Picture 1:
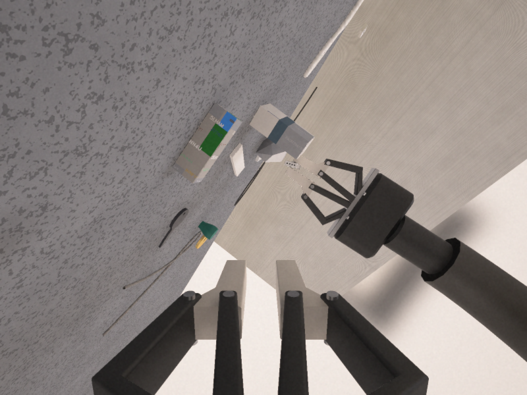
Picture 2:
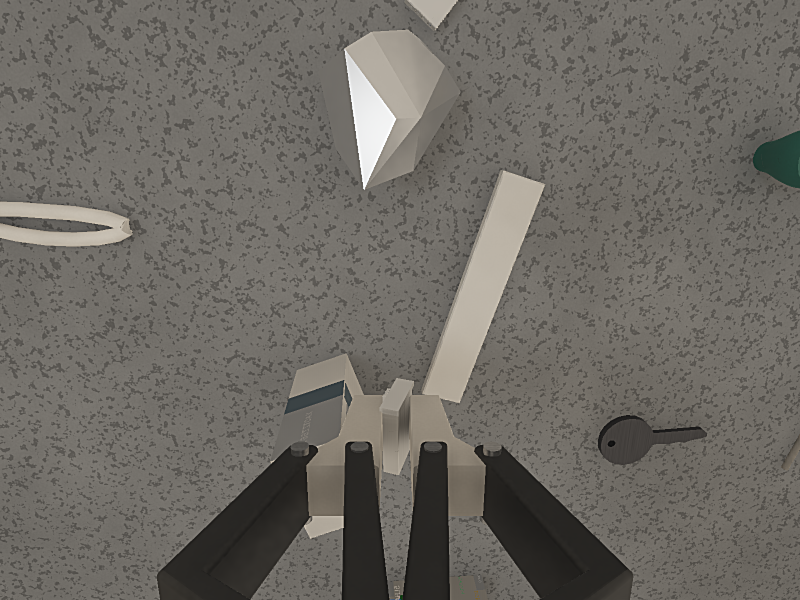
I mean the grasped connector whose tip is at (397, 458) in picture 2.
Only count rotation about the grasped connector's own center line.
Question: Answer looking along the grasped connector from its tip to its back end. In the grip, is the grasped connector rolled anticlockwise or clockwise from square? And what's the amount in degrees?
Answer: anticlockwise, 18°
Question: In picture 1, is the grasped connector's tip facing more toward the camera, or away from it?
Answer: toward
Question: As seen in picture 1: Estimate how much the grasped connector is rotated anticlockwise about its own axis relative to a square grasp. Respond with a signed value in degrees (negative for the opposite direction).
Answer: 18
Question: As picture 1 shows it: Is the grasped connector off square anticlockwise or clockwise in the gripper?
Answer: anticlockwise
